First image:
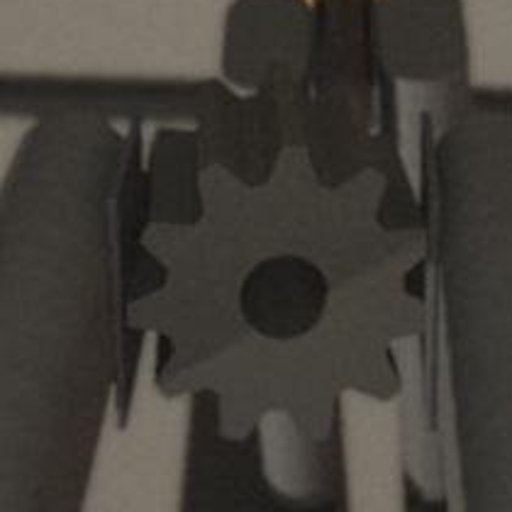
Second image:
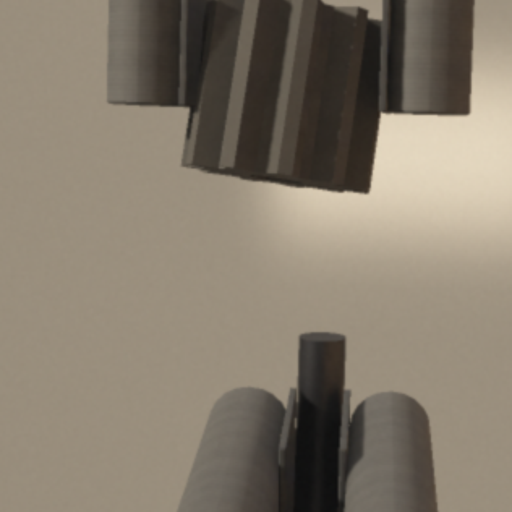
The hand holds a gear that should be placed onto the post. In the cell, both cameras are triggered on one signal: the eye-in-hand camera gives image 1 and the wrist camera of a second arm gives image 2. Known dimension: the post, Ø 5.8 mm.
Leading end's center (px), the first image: (271, 190)
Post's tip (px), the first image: (343, 97)
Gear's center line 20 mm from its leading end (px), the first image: (284, 293)
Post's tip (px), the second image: (322, 336)
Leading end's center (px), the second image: (276, 179)
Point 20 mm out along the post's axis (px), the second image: (327, 174)
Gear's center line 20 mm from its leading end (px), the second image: (300, 21)
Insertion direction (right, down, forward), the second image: [-0.03, 1.00, 0.02]
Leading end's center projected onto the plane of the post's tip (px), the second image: (272, 334)
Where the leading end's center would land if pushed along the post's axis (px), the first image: (281, 95)
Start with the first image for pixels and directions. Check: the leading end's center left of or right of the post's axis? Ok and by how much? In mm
Left, 6.3 mm
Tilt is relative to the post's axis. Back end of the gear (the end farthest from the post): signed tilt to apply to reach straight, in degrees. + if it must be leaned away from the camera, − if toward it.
7°
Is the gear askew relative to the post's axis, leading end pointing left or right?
Left
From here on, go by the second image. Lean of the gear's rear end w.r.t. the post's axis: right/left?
Right
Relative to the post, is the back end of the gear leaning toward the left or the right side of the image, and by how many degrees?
Toward the right side, 7 degrees
